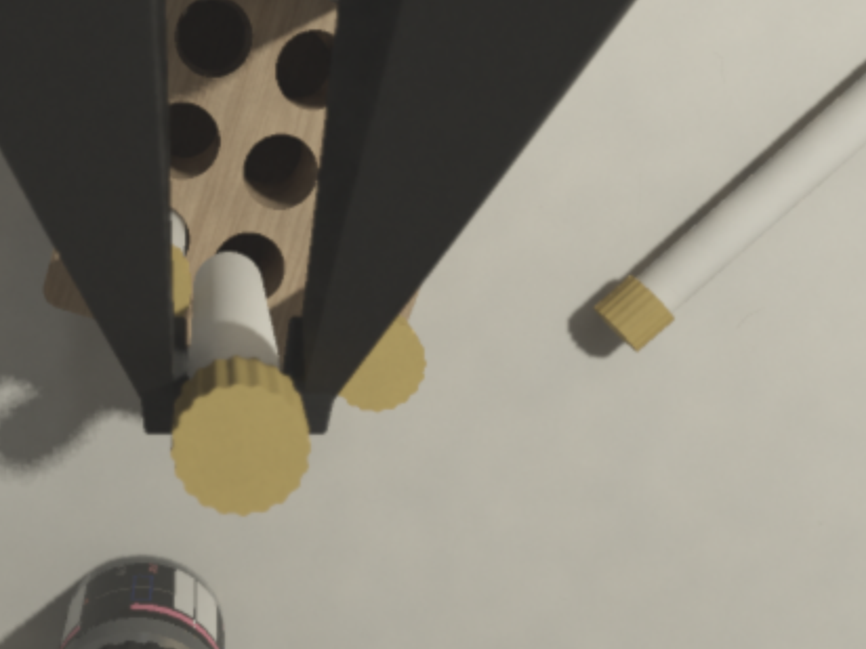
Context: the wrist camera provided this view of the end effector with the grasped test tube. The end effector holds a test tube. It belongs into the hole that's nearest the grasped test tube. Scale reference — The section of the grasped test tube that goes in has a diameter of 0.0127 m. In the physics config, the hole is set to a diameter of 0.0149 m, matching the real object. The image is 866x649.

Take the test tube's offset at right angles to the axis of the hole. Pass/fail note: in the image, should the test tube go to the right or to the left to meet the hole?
To the right

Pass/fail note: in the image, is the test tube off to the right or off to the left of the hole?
Off to the left

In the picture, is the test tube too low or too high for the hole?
It's too high in the picture.

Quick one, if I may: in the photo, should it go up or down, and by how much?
Down, 0.7 mm

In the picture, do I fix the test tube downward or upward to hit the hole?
Fix it downward in the picture.
